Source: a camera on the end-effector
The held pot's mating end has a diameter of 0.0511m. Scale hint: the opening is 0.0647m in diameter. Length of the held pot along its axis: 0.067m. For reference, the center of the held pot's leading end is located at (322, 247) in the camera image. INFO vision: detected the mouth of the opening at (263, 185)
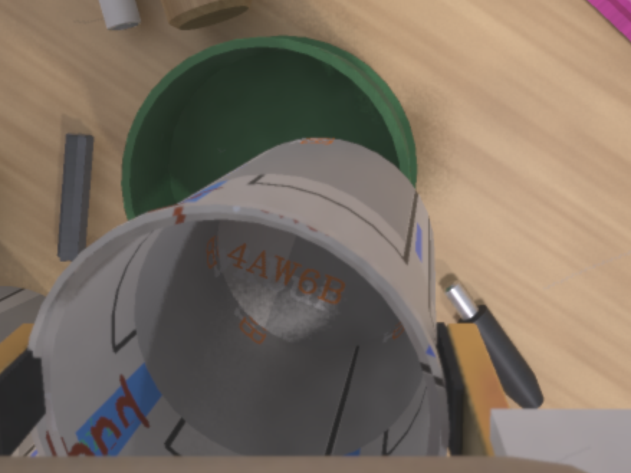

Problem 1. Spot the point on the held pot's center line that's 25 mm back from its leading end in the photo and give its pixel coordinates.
(298, 290)

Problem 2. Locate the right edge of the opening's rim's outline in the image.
(401, 186)

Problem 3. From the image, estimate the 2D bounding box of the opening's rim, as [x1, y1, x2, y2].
[130, 47, 400, 318]

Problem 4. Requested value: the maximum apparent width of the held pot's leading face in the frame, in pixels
223 px

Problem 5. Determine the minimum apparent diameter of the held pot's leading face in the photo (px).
208 px

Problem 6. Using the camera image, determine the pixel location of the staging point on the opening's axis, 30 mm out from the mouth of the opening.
(230, 210)

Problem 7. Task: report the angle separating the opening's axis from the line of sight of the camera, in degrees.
15°

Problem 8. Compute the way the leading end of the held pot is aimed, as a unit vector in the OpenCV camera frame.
[0.13, -0.18, 0.98]

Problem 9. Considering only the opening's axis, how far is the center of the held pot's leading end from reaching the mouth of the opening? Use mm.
4.3 mm

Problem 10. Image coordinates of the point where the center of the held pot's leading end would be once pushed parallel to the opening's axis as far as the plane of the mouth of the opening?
(324, 243)

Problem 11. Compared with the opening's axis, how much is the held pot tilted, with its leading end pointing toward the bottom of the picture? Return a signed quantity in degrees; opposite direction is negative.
-5

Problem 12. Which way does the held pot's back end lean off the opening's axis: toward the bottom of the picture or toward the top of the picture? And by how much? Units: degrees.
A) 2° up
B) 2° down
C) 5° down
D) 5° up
C

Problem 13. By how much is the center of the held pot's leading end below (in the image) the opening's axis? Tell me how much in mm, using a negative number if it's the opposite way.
13.6

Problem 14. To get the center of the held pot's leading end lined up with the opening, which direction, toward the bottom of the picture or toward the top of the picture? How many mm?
up, 13.6 mm

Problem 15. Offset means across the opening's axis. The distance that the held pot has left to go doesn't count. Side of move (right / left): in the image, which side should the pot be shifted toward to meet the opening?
Left

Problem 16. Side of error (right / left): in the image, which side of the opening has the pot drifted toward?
Right

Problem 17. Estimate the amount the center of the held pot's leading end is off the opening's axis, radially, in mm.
19.8 mm
